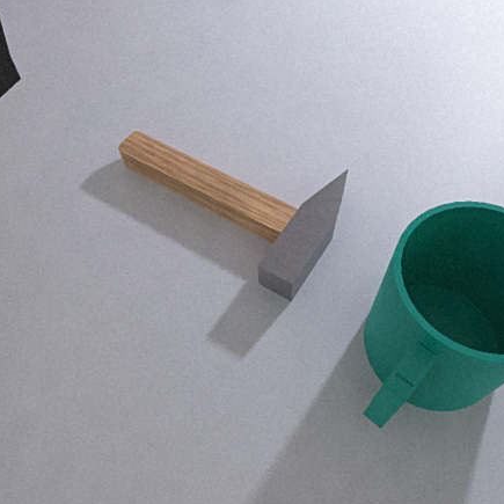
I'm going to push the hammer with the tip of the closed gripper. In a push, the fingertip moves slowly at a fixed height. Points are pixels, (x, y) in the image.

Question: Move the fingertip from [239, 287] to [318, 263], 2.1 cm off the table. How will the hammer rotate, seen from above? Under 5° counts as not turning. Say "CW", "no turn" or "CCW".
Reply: CCW
